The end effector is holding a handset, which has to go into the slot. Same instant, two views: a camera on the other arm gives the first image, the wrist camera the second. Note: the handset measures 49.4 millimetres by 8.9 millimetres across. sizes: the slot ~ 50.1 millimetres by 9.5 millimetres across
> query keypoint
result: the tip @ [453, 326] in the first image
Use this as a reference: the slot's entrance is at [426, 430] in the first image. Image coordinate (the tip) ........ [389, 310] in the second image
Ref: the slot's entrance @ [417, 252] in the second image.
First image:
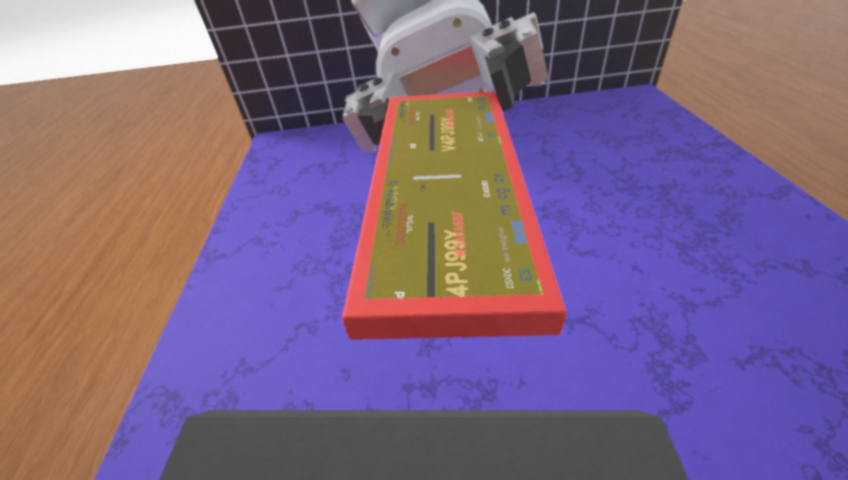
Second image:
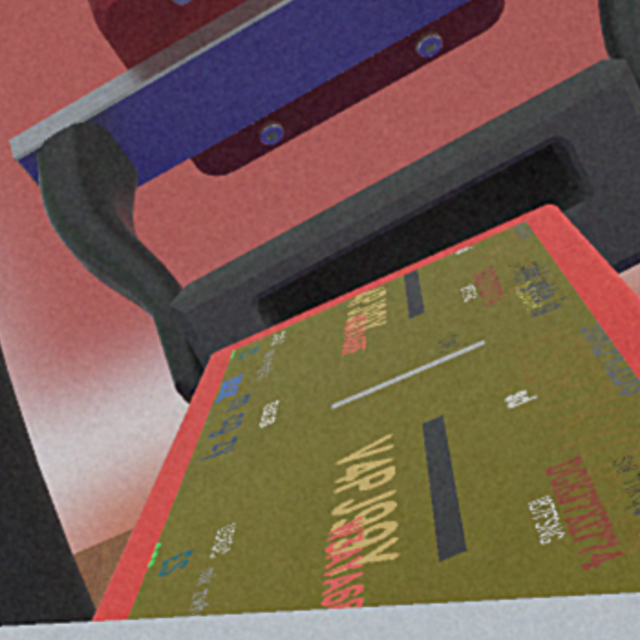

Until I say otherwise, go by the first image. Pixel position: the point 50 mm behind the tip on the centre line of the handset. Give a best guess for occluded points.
[447, 198]
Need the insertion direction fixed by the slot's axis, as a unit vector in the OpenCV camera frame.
[0.00, 0.68, -0.73]
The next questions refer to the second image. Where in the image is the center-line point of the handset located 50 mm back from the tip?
[395, 411]
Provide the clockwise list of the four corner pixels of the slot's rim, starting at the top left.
[252, 303], [562, 138], [591, 198], [282, 359]
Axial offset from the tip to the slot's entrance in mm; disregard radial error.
23 mm
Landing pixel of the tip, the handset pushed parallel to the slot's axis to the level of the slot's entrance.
[387, 285]
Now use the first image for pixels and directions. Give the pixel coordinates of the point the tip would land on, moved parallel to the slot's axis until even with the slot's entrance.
[459, 435]
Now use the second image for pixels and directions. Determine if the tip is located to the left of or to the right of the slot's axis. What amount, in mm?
left, 4 mm
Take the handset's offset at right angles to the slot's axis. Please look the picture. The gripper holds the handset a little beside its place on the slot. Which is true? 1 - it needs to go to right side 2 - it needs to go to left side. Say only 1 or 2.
1
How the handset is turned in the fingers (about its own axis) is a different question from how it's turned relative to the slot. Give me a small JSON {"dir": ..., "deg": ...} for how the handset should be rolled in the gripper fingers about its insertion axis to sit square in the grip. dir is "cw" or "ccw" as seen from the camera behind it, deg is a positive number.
{"dir": "cw", "deg": 19.7}
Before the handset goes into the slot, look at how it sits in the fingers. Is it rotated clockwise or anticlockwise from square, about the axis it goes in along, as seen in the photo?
It's rotated anticlockwise from square.
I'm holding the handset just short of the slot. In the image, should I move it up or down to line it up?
up
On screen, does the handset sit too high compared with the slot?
No
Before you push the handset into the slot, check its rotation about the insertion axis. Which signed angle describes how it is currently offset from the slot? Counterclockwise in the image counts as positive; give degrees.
-3.6°
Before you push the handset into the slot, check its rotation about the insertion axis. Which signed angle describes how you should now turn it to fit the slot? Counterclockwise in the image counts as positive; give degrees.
+3.6°
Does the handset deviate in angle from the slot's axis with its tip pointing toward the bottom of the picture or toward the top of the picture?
up
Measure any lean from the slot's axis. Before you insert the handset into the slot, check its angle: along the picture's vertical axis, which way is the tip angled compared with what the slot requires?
Up
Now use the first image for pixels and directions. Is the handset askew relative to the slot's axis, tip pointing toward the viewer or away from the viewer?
toward
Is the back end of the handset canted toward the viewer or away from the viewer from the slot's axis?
away
